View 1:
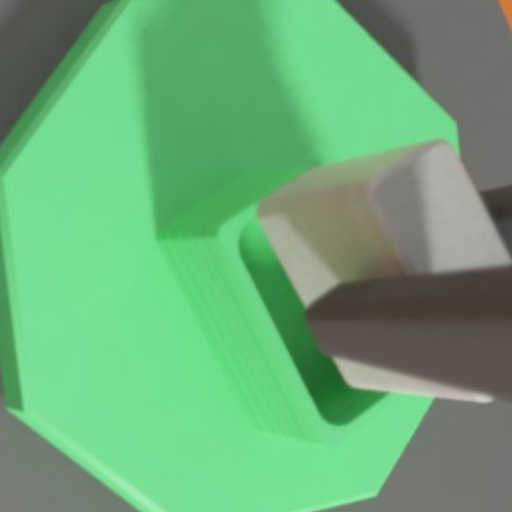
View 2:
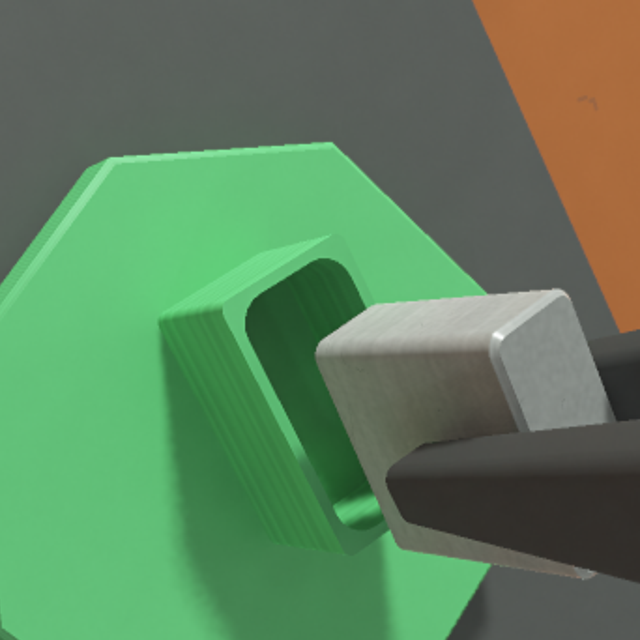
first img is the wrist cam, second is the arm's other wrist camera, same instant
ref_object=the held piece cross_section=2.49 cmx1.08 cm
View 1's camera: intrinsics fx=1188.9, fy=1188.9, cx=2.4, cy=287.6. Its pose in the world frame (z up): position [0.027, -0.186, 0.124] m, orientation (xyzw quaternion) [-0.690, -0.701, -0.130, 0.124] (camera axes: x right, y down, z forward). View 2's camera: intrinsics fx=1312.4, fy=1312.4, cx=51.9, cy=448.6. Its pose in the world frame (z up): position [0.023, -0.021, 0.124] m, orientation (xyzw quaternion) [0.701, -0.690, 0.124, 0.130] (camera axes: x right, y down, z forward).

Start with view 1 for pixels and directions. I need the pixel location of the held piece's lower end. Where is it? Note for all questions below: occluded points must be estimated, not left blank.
x=335, y=277
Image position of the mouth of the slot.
x=324, y=306
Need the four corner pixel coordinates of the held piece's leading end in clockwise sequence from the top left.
x=254, y=209, x=319, y=168, x=413, y=343, x=351, y=385
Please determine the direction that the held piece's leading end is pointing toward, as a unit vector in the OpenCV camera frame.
[-0.25, 0.02, 0.97]
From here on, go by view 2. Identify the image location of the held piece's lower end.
x=388, y=428
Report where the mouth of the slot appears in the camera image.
x=344, y=395
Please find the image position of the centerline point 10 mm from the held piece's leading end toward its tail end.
x=459, y=431
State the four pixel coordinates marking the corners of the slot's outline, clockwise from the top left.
x=233, y=310, x=336, y=246, x=447, y=474, x=351, y=543
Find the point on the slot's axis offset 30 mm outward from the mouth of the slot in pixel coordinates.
x=540, y=385
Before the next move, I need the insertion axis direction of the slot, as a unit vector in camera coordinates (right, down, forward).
[-0.35, -0.01, 0.94]
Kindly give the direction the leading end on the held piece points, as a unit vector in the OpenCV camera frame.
[-0.46, -0.04, 0.89]
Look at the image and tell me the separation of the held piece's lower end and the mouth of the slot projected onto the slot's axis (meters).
0.0051
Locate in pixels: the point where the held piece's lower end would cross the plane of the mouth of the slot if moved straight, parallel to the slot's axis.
x=360, y=428
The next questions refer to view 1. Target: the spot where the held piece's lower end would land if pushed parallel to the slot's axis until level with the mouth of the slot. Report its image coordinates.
x=309, y=277
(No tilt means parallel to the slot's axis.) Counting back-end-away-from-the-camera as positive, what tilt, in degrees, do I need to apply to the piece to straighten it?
6.4 degrees
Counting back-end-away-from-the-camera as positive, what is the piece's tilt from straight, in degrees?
-6.4 degrees
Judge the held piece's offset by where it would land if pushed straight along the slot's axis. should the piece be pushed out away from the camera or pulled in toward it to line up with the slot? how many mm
pushed out away from the camera, 2.2 mm
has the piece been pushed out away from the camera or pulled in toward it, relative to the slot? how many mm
pulled in toward the camera, 2.2 mm
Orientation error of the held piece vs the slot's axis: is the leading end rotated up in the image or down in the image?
Down
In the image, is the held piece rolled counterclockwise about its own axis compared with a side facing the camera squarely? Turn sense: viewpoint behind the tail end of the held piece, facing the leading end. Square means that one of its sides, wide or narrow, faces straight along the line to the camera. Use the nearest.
Yes
